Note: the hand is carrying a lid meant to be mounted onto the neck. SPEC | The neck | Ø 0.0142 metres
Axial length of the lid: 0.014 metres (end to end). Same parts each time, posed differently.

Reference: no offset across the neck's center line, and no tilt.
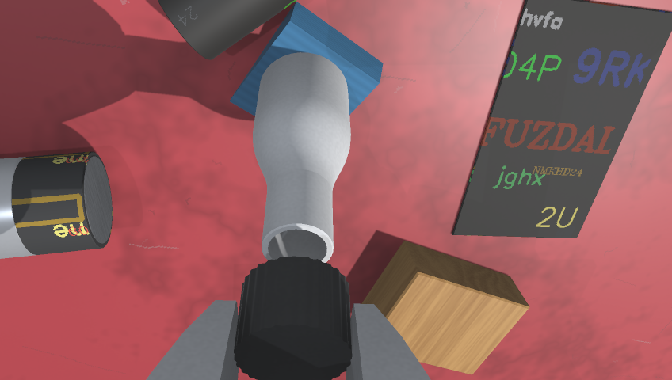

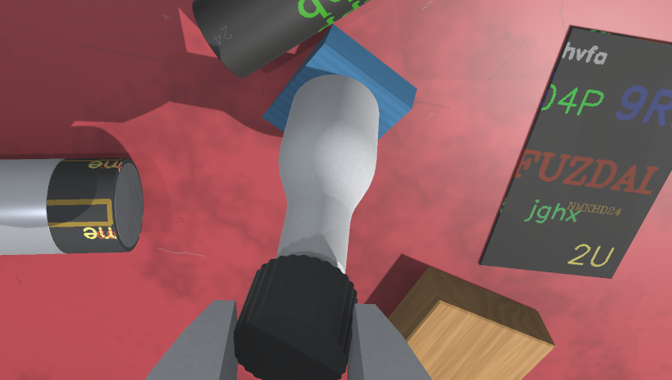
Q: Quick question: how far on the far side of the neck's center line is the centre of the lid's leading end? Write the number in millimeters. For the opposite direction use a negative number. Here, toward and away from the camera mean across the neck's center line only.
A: -3.0
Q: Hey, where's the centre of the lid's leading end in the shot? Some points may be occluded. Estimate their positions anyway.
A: (305, 293)
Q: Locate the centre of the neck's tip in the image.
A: (309, 274)
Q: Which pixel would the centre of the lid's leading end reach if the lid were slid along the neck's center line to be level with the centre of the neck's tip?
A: (309, 264)
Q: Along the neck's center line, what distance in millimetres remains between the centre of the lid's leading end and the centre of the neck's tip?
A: 7.0 mm
